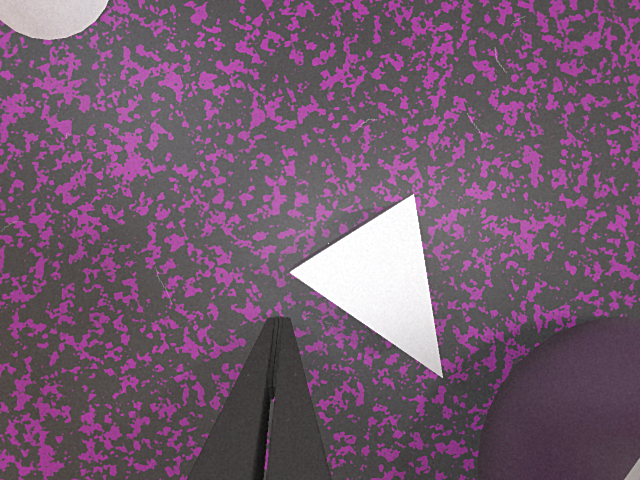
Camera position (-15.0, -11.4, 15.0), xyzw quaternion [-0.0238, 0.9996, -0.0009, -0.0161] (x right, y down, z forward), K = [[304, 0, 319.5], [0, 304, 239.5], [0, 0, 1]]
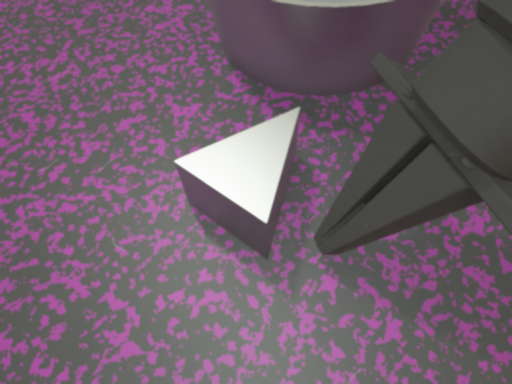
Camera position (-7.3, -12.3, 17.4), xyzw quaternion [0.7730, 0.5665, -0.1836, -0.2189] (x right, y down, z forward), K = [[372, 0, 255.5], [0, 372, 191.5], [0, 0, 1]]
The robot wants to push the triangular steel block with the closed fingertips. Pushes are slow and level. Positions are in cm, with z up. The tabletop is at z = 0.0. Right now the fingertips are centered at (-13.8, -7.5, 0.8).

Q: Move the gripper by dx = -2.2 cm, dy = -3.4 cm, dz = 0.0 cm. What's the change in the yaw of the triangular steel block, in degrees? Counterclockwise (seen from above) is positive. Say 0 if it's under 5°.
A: -29

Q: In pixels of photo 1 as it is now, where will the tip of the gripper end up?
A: (331, 252)

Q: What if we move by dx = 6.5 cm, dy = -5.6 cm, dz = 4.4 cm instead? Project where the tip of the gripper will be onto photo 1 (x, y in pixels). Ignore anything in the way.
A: (67, 176)

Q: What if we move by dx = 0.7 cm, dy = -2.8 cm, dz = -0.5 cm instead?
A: (269, 262)

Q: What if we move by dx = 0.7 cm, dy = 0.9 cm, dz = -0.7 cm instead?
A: (266, 337)
